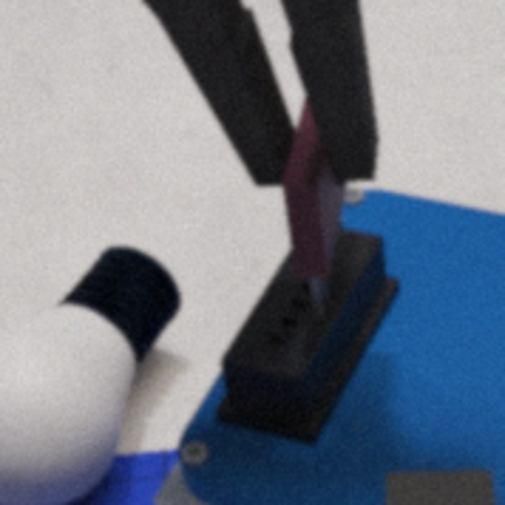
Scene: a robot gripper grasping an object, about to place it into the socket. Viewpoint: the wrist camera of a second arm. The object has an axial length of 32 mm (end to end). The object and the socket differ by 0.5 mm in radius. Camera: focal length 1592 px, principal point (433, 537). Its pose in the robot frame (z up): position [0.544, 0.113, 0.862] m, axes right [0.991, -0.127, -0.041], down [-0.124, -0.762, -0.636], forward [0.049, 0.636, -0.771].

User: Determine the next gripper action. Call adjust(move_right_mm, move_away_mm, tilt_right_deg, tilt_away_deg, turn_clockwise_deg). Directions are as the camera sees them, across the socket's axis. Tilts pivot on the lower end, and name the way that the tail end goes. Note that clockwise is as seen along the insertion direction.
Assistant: adjust(-5.5, -3.5, 0, 0, 14)

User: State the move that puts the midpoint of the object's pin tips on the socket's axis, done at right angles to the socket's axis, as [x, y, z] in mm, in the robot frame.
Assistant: [-5.4, -3.5, 0.0]

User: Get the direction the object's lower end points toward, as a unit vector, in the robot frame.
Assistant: [0.00, 0.00, -1.00]

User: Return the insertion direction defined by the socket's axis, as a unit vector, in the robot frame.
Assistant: [0.00, 0.00, -1.00]
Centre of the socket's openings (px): (303, 294)
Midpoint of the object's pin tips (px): (329, 269)
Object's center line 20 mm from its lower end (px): (319, 185)
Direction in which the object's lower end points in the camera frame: [0.04, 0.64, 0.77]
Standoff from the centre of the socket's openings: 2.4 mm
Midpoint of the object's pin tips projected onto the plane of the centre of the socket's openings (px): (330, 279)
